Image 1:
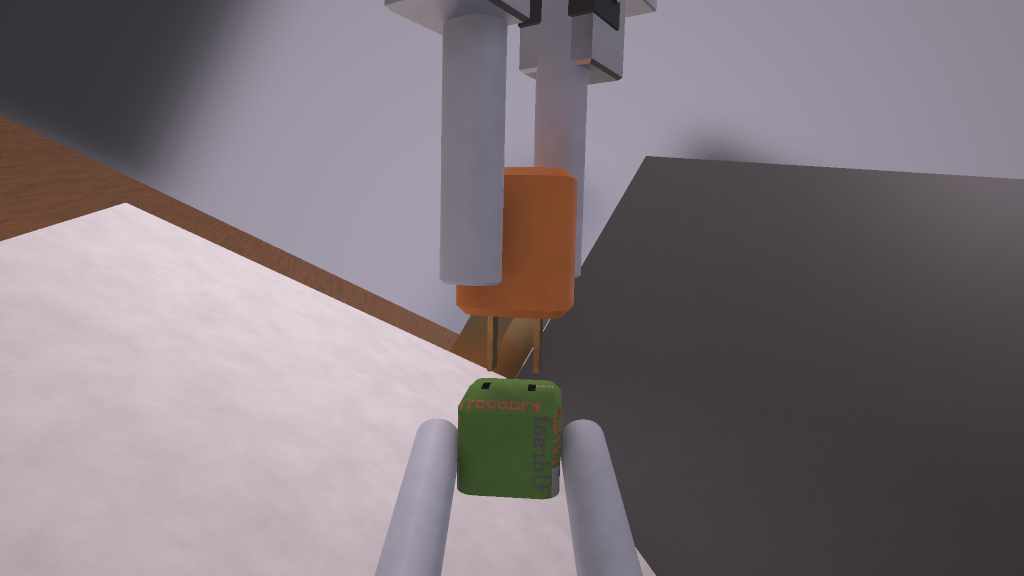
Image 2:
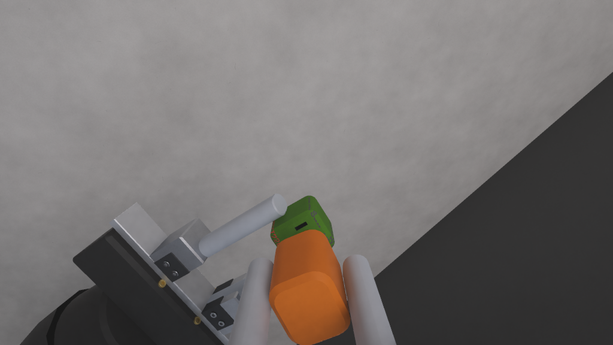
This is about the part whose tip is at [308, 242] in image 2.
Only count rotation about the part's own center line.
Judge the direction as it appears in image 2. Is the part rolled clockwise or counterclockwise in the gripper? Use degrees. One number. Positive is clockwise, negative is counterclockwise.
-23
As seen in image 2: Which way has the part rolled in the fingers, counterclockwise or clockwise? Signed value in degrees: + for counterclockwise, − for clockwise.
+23
